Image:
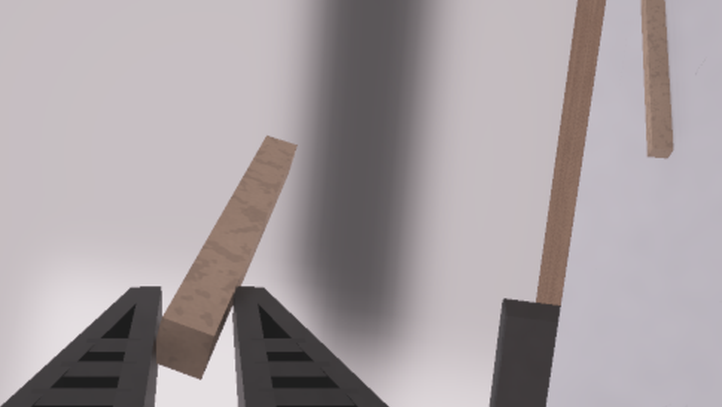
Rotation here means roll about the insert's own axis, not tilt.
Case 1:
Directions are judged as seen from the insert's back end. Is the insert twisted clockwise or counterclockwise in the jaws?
Clockwise
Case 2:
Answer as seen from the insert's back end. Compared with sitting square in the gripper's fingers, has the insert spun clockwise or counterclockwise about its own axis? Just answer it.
Clockwise
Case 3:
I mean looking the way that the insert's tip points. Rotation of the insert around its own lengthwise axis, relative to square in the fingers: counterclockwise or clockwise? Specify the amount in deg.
Clockwise, 14°
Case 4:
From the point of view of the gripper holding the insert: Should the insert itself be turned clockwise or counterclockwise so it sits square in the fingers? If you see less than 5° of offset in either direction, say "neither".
Counterclockwise
